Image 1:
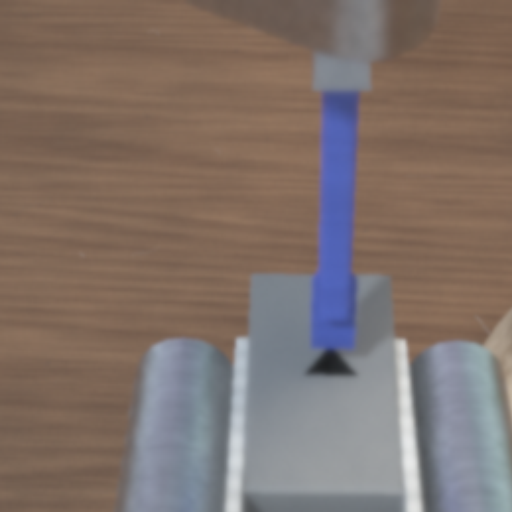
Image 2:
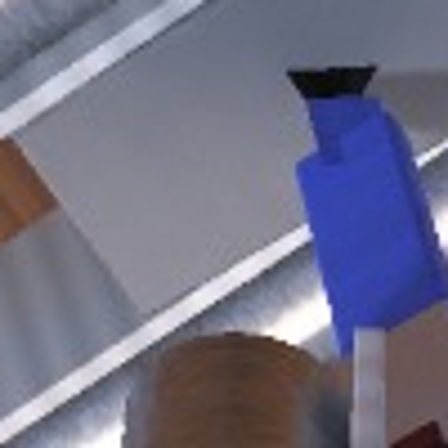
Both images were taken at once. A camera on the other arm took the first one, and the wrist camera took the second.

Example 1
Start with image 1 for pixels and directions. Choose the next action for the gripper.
It's lined up and straight, so push it straight in.
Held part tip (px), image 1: (332, 341)
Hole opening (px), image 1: (330, 364)
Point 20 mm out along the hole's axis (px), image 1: (336, 176)
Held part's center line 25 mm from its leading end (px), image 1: (340, 88)
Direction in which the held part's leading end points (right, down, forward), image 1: [-0.02, 0.66, 0.75]
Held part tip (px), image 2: (341, 115)
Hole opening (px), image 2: (332, 93)
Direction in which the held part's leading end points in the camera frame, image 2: [-0.15, -0.62, 0.77]
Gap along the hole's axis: 2.7 mm
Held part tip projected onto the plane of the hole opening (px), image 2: (335, 93)
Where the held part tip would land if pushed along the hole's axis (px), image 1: (331, 363)
